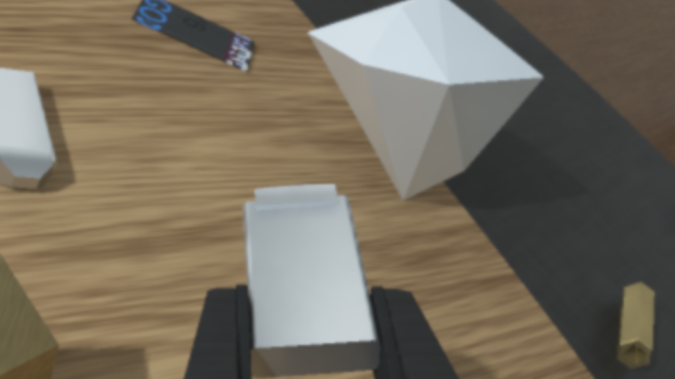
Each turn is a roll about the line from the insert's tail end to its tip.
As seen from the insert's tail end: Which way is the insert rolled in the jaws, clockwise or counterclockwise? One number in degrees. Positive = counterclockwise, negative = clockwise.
5.5
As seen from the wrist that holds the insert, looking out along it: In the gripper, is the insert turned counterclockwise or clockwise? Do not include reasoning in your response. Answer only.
Counterclockwise
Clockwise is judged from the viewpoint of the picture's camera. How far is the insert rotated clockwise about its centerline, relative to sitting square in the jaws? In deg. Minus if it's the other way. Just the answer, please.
-5.5
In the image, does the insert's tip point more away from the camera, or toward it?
Away
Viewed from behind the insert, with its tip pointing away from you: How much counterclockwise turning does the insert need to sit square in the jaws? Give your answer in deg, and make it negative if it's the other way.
-5.5
